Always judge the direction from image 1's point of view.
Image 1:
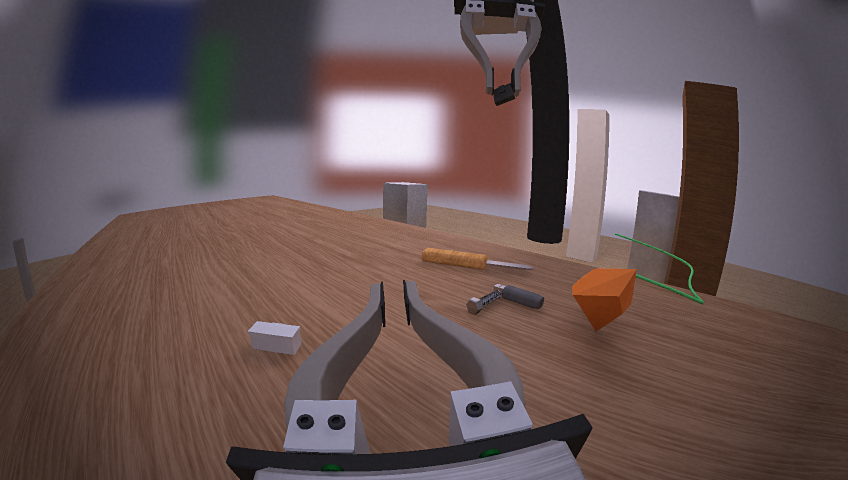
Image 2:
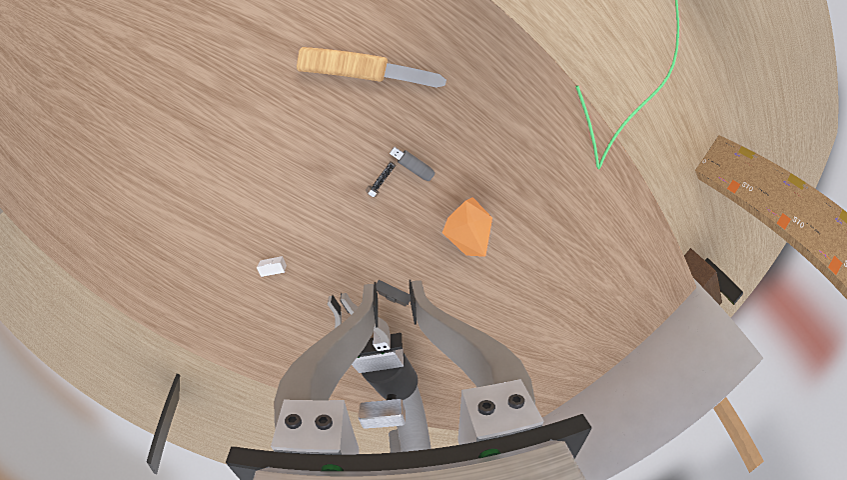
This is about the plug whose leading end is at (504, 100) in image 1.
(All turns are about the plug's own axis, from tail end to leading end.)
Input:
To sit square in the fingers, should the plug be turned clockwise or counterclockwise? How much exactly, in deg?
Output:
Clockwise, 30°
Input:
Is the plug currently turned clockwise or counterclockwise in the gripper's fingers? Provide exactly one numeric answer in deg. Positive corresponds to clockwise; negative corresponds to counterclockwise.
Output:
-30
